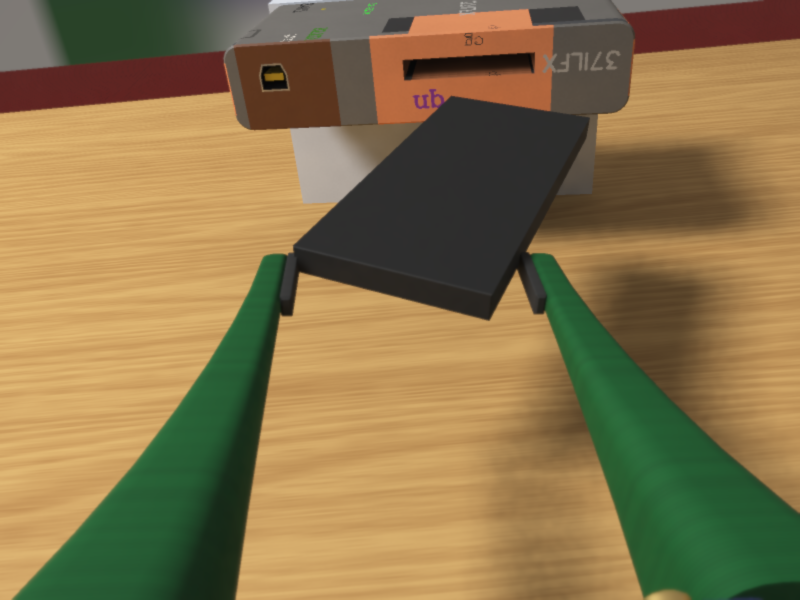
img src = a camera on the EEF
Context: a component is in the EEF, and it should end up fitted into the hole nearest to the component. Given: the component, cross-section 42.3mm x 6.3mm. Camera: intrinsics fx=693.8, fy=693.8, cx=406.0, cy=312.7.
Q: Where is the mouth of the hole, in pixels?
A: (468, 66)
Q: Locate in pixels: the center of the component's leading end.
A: (517, 116)
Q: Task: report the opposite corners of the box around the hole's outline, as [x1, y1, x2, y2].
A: [402, 52, 535, 80]
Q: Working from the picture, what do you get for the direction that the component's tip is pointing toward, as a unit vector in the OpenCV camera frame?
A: [0.39, -0.55, 0.74]
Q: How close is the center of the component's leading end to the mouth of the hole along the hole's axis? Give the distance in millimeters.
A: Can't tell exactly when looking along the axis: roughly 20 to 45 mm. A side view would settle it.
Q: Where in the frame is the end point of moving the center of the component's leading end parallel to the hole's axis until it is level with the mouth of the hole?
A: (514, 90)
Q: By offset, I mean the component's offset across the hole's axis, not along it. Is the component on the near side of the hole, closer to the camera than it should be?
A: No
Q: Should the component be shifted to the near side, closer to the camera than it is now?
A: Yes
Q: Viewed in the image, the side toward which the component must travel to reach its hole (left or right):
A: Left
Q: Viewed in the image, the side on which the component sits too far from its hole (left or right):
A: Right
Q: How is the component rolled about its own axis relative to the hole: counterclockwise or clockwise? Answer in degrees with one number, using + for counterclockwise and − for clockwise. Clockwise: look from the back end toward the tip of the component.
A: -6
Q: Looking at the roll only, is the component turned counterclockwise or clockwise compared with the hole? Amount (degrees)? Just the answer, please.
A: Clockwise, 6°
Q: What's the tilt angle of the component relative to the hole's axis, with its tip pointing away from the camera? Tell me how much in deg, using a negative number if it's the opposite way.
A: 0
